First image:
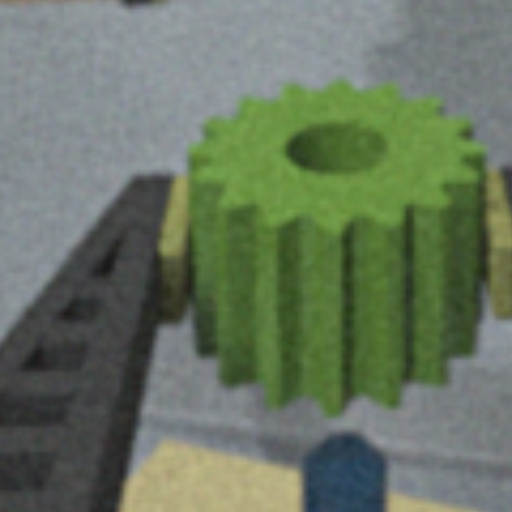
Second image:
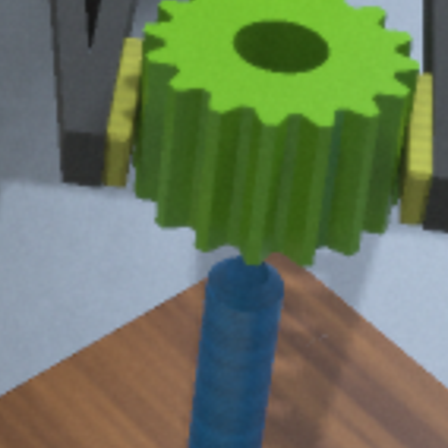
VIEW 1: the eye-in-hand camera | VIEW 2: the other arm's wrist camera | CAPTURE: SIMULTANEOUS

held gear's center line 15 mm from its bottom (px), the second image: x=280, y=54
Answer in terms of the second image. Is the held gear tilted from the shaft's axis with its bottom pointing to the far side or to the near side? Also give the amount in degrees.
near side, 6.3 deg
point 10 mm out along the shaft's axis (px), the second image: x=256, y=199
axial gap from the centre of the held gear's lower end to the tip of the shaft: 11.9 mm
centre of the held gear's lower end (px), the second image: x=264, y=182
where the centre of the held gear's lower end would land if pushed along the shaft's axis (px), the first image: x=338, y=450
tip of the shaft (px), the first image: x=344, y=446
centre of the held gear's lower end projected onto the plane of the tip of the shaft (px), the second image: x=252, y=268
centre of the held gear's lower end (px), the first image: x=337, y=317
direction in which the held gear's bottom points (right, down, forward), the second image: [-0.06, 0.87, 0.48]
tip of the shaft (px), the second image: x=246, y=272
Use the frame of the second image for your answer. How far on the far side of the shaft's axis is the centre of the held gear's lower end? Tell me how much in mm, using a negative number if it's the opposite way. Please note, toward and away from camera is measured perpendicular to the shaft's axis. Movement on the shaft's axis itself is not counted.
+0.6
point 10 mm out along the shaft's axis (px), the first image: x=343, y=334
